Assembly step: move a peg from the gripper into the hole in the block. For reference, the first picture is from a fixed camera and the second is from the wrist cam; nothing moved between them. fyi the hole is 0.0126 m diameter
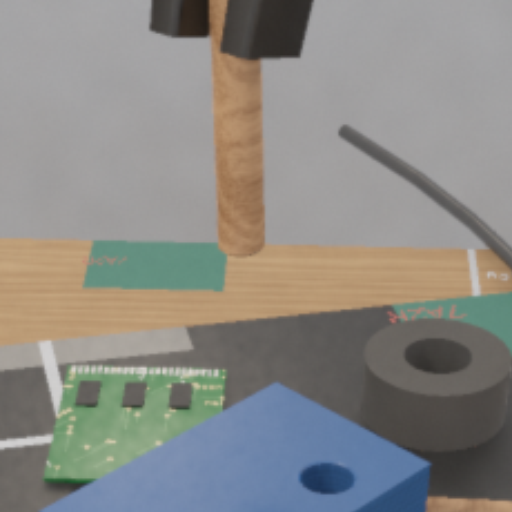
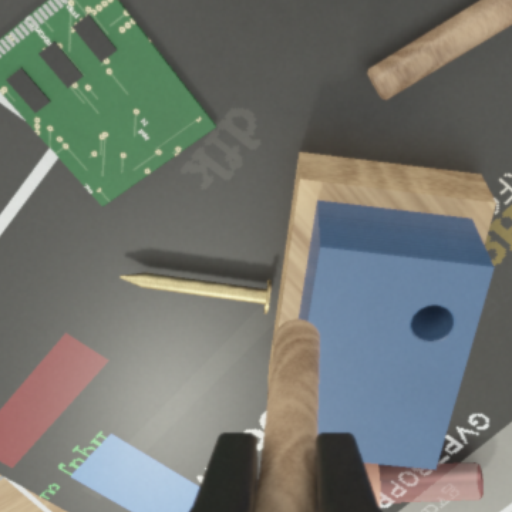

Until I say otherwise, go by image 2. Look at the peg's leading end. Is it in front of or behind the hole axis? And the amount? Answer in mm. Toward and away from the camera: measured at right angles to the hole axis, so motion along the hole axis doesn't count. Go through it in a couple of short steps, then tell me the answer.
Image 2: tip at x=297, y=336, hole at x=432, y=324
Image 1: tip at x=241, y=248, hole at x=327, y=477
Let g be the gap along the axis, d the offset away from image 2's camera, and s the offset to the right in image 2
s ≈ -35.8 mm
In image 2 it looks -5.5 mm out along the axis: 0.56 g + 0.82 d + 0.11 s = -5.5
In image 1 it looks 51.6 mm out along the axis: 0.82 g - 0.52 d - 0.23 s = 51.6
Solving: g = 36.1 mm, d = -26.5 mm
Answer: In front, 26.5 mm
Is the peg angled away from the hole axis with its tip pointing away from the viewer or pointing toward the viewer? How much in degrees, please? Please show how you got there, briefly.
Tip at x=297, y=336
50 mm back along its center line: x=287, y=479
If it were straight, that would be at x=299, y=482
The difference has a component of 4.5 px toward the viewer
At about 3.99 px/mm, that's 4.5 / 3.99 = 1.1 mm
Its back end leans asin(1.1 / 50) = 1° that way, so its tip points away from the viewer
Answer: Away, 1°
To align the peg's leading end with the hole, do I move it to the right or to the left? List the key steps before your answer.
Tip at x=297, y=336, hole at x=432, y=324
Gap along the axis ≈ 36.1 mm
Pushed straight in, it lands at x=296, y=265
Its miss has a component of 125.1 px to the left
Scale that way ≈ 3.5 px/mm
Offset = 125.1 / 3.5 = 35.7 mm
Answer: Right
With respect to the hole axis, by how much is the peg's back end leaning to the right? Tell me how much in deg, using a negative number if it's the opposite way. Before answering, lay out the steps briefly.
Tip at x=297, y=336
50 mm back along its center line: x=287, y=479
If it were straight, that would be at x=299, y=482
The difference has a component of 11.4 px to the left
At about 5.24 px/mm, that's 11.4 / 5.24 = 2.2 mm
Its back end leans asin(2.2 / 50) = 3° that way, so its tip points to the right
Answer: -3
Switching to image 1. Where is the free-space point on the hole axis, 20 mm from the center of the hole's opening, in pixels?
x=331, y=402
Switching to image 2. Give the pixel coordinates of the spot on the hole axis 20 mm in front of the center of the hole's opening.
x=443, y=363
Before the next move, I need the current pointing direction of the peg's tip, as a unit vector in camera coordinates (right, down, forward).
[0.05, -0.49, 0.87]
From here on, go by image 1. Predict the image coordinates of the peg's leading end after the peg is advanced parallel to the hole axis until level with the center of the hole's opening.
x=241, y=383
